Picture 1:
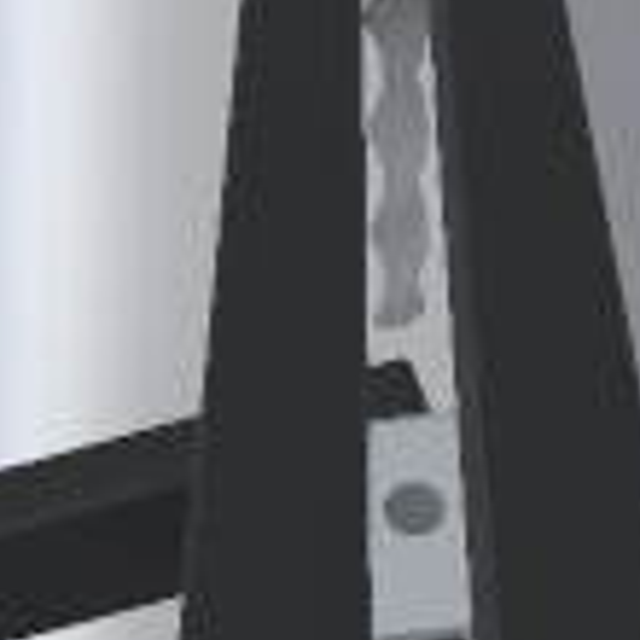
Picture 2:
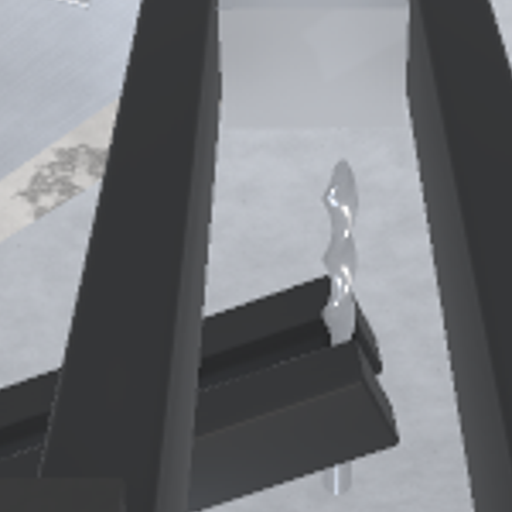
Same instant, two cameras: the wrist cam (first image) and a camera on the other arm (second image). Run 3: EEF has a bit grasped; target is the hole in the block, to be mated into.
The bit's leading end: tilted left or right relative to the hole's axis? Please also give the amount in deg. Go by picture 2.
0°

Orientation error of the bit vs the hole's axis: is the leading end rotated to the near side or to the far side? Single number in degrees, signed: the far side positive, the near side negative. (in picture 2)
0

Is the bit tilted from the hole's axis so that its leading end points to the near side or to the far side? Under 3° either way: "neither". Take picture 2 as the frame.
neither

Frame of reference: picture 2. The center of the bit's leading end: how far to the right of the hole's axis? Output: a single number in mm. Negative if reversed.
3
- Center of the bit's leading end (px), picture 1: (398, 315)
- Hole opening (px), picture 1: (414, 508)
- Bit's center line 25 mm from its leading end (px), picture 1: (396, 54)
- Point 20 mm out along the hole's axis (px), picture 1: (414, 332)
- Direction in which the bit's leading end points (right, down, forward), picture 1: [0.03, 0.78, 0.62]
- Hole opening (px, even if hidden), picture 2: (309, 47)
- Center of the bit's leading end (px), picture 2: (340, 172)
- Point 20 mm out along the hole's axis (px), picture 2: (310, 184)
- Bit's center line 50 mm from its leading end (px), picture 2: (337, 446)
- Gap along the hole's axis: 18 mm
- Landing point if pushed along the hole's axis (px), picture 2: (341, 50)
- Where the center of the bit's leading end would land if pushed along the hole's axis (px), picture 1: (399, 468)
